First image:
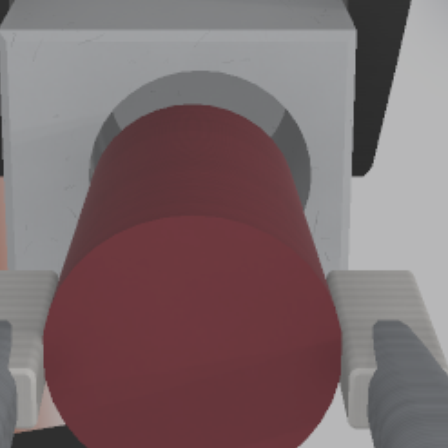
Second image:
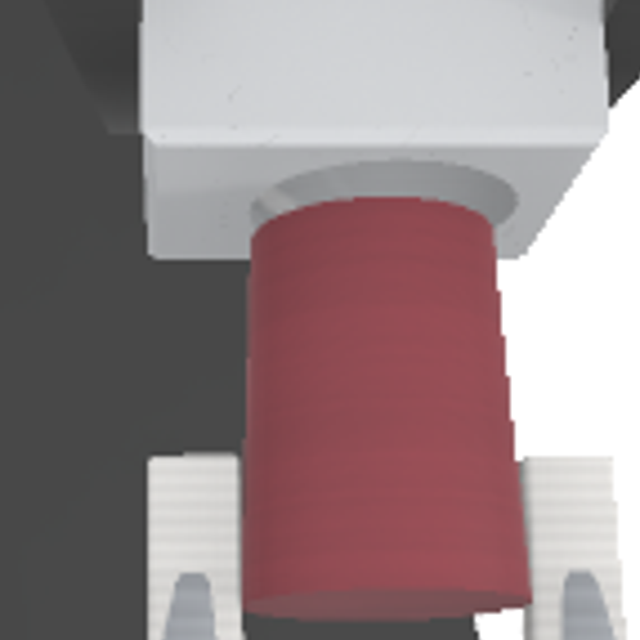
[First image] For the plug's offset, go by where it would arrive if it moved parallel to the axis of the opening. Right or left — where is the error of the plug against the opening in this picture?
Left

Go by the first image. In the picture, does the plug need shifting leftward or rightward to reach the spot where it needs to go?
It needs shifting rightward.

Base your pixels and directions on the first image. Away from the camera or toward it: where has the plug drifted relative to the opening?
Away from it
